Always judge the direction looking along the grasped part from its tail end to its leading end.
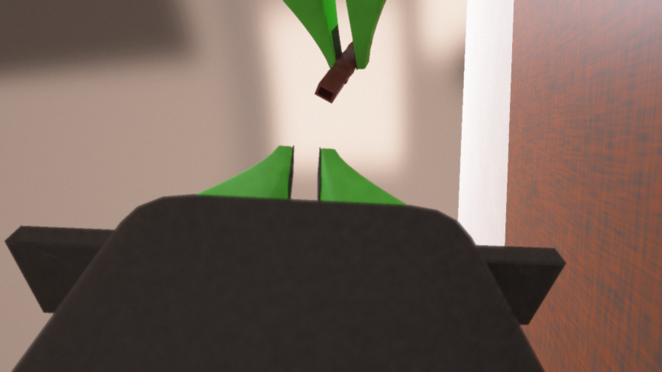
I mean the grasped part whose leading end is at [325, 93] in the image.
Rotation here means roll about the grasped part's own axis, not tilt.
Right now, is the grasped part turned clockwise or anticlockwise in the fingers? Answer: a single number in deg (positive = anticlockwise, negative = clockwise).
32
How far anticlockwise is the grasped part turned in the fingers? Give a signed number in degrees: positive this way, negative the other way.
32
